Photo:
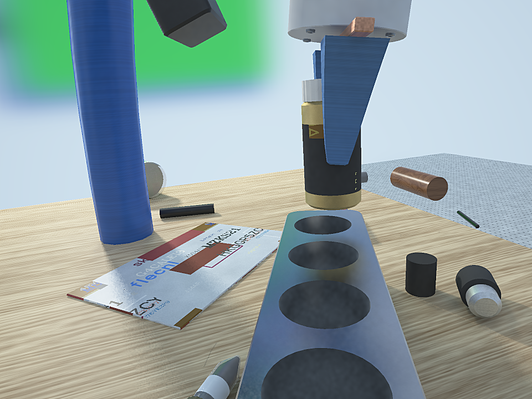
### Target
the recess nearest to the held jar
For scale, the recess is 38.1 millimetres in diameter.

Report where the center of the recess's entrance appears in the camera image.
(322, 224)

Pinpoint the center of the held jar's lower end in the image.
(333, 203)

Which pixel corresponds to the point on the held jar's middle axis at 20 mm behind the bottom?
(332, 172)

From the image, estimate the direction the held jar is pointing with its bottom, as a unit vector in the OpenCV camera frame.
[0.07, 0.96, 0.27]

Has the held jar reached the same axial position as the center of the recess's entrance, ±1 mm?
No

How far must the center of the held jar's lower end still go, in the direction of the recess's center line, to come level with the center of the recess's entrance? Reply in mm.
15.7 mm

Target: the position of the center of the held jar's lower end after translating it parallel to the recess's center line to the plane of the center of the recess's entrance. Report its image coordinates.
(333, 225)

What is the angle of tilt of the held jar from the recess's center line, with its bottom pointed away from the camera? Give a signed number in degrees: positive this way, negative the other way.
0
